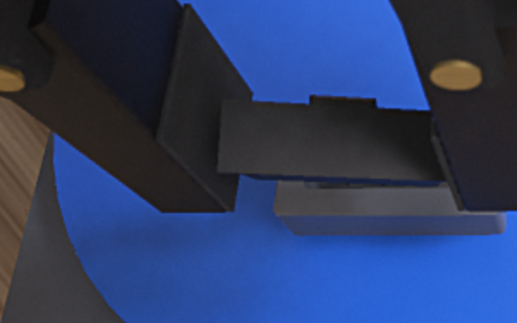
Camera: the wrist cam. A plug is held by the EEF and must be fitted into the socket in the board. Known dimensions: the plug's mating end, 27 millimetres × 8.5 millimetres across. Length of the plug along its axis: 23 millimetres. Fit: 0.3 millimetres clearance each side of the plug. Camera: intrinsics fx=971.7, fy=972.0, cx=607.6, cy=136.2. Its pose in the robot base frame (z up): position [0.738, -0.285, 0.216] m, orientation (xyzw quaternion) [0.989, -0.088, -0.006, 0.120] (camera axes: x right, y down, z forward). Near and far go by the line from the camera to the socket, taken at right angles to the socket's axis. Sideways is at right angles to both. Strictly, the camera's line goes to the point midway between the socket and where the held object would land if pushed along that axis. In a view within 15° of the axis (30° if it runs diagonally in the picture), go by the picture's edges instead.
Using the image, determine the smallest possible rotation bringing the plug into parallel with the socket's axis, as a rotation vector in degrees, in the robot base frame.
[-20, -6, 7]
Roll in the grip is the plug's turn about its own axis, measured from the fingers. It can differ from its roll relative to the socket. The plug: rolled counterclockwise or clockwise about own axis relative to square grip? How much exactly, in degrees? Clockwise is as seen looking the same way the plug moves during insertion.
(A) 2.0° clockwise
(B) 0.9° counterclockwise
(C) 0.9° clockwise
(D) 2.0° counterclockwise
A
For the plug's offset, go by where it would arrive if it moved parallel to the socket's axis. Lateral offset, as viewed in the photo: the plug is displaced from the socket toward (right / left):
Left
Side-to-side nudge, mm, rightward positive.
5 mm
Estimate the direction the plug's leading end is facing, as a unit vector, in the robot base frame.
[-0.25, -0.28, -0.93]
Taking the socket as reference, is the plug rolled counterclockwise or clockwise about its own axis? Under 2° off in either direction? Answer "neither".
neither
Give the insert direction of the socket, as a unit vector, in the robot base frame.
[-0.11, -0.61, -0.78]
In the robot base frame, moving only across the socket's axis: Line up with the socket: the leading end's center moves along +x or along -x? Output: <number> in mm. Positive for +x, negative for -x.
3
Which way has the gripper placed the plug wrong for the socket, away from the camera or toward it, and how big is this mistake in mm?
Toward the camera, 3 mm.
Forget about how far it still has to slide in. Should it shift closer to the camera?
No
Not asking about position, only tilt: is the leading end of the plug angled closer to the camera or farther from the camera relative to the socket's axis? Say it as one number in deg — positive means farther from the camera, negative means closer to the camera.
22.4
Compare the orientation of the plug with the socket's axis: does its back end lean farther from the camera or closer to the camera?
Closer
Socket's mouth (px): x=390, y=162
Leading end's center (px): x=349, y=154
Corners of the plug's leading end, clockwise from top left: x=255, y=121, x=443, y=130, x=440, y=187, x=251, y=179
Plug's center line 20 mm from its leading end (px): x=341, y=143
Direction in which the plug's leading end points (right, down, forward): [-0.21, 0.09, 0.97]
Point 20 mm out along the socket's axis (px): x=363, y=108
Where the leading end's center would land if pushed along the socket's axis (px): x=371, y=191
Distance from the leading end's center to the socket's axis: 6 mm
